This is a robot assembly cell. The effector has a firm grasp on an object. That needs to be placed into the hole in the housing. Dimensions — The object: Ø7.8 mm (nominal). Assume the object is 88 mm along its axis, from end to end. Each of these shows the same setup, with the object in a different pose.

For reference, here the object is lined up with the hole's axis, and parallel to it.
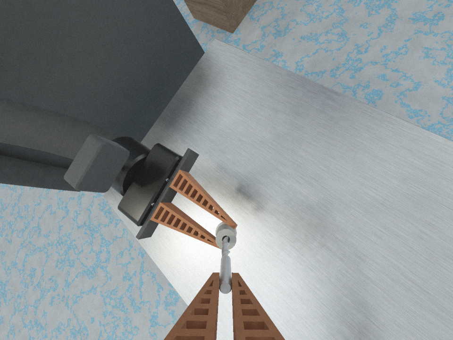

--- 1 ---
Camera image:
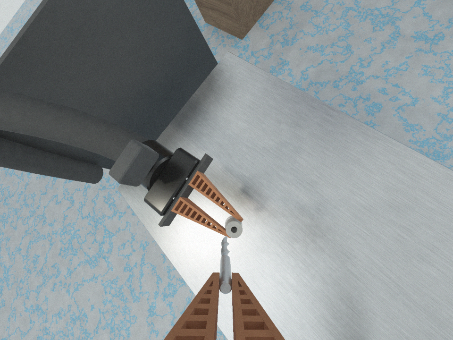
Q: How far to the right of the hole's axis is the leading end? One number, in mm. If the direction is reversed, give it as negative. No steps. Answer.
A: -11

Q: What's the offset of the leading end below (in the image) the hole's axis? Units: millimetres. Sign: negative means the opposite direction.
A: -4

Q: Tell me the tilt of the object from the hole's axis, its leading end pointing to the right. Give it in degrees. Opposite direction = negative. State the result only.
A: -1

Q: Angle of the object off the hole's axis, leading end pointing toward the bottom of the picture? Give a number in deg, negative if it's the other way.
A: 0

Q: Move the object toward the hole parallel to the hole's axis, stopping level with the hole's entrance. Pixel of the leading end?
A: (225, 226)

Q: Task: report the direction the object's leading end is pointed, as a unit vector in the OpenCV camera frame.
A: [-0.01, 0.03, 1.00]

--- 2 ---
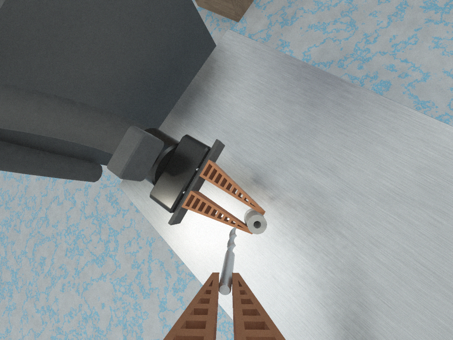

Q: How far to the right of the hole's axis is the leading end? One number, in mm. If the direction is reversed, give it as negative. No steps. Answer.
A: -26

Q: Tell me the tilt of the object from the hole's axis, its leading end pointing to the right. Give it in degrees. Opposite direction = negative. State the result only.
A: 7

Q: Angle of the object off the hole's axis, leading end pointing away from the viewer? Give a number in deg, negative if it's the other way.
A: -3

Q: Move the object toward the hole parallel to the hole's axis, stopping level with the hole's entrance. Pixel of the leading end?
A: (233, 225)

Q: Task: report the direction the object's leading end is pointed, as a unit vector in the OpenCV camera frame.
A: [0.10, -0.09, 0.99]

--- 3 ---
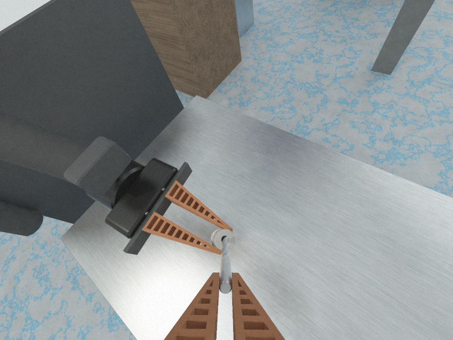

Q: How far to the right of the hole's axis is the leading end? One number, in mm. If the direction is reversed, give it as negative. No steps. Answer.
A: 0

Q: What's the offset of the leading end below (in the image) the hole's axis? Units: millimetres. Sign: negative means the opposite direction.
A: 0

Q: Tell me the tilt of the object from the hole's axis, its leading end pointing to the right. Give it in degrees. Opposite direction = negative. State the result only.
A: 10

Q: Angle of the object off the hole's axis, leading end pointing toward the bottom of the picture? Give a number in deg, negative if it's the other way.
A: -17

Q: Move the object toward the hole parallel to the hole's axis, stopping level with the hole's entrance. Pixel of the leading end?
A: (225, 239)

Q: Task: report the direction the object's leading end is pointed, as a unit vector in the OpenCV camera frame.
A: [0.00, 0.04, 1.00]

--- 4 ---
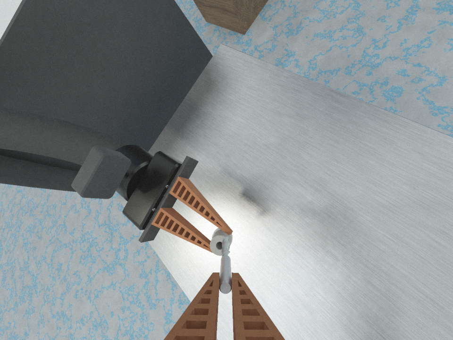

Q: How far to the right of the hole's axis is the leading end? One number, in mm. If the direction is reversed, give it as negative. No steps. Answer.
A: 4

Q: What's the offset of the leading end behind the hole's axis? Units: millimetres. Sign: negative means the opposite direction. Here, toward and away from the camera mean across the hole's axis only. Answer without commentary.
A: -10

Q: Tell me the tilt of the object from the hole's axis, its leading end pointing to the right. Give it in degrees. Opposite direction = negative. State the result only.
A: -4

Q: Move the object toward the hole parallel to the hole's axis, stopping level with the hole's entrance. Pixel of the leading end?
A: (226, 237)

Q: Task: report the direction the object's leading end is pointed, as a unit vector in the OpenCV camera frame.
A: [0.00, 0.04, 1.00]

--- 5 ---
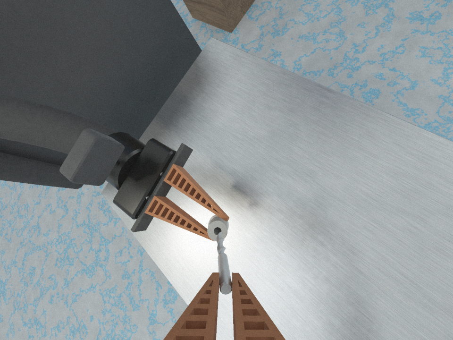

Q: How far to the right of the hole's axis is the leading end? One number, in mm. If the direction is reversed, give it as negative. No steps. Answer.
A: 3

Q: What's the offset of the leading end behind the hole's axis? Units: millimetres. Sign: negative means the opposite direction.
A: 2

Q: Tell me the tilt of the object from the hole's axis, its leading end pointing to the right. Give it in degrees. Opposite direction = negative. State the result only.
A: -5

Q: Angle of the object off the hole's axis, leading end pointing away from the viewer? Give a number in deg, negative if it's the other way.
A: -3

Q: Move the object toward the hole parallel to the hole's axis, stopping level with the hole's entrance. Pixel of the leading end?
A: (220, 233)

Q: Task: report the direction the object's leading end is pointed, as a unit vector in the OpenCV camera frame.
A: [-0.07, -0.03, 1.00]
